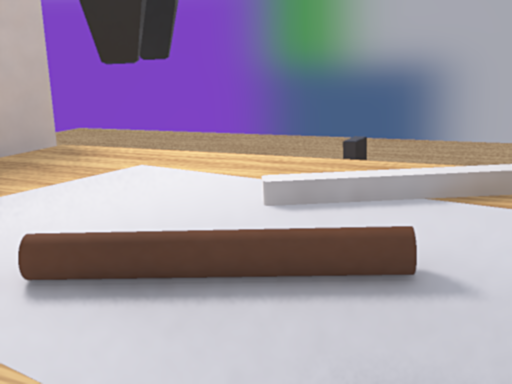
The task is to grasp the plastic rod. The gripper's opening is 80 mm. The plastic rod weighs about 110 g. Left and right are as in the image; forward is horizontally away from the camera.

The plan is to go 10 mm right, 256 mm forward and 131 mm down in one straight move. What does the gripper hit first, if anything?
The table
